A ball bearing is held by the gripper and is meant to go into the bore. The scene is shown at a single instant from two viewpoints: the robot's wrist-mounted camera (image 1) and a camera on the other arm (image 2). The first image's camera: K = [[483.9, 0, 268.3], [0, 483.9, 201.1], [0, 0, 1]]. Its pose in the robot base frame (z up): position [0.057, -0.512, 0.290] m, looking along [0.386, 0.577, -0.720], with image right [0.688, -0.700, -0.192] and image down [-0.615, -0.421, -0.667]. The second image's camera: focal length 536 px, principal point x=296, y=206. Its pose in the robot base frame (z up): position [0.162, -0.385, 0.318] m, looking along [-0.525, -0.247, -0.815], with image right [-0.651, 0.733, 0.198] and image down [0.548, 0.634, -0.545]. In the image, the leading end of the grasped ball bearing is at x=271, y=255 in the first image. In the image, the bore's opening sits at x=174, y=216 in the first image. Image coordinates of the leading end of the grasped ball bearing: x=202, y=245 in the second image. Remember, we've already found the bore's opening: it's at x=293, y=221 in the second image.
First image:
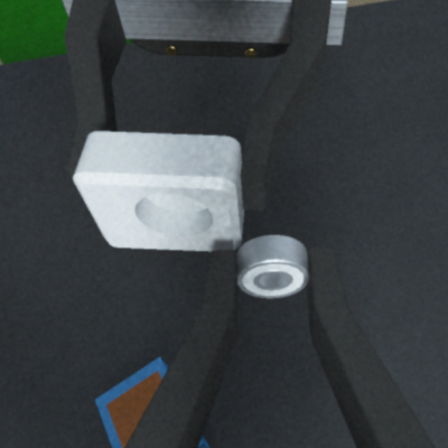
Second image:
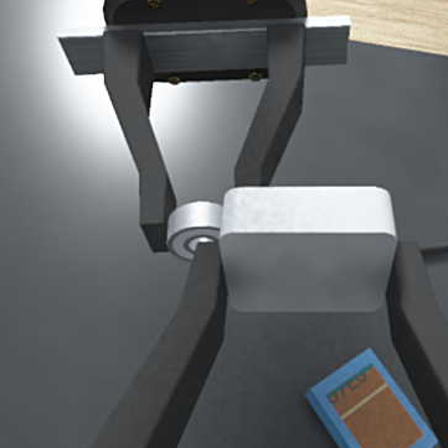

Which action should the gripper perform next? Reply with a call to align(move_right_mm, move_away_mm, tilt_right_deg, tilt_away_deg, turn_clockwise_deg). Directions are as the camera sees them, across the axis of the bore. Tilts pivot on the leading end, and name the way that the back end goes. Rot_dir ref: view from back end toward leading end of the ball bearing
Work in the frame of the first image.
align(-28.7, -10.9, -5, 6, 0)
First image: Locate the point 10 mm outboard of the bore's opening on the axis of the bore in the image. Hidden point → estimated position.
x=168, y=248
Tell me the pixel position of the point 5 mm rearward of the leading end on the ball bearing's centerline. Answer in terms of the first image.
x=272, y=270
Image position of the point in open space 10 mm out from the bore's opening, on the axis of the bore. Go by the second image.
x=293, y=194
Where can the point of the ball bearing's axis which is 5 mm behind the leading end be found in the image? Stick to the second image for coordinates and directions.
x=202, y=231
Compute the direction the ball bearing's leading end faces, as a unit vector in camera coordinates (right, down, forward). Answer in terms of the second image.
[0.10, 0.80, -0.59]
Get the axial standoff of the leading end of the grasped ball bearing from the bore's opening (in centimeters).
0.28 cm
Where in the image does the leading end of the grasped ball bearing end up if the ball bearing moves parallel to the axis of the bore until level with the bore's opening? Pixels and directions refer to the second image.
x=201, y=253
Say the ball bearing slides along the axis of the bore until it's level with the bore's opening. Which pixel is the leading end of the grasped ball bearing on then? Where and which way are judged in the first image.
x=272, y=247
